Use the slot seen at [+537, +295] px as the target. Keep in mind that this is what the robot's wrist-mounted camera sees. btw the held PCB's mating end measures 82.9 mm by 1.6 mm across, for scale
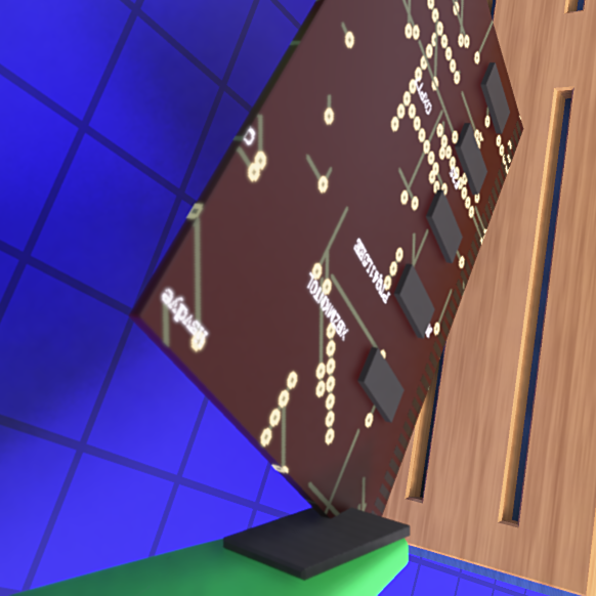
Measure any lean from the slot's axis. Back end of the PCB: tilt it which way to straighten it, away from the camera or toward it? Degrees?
Away from the camera, 2°

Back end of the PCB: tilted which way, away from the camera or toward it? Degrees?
Toward the camera, 2°

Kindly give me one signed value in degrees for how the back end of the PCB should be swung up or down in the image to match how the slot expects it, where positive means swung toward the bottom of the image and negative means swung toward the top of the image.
+26°

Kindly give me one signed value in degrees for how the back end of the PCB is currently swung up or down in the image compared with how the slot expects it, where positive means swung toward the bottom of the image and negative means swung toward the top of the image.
-26°

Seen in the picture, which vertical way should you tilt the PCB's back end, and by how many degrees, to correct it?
Down, 26°

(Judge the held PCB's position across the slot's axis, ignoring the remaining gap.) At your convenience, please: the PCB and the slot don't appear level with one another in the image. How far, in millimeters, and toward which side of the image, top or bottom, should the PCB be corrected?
Toward the top, 8.1 mm

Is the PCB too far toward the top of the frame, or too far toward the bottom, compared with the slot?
Too far toward the bottom

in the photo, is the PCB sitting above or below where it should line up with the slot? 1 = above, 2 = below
2
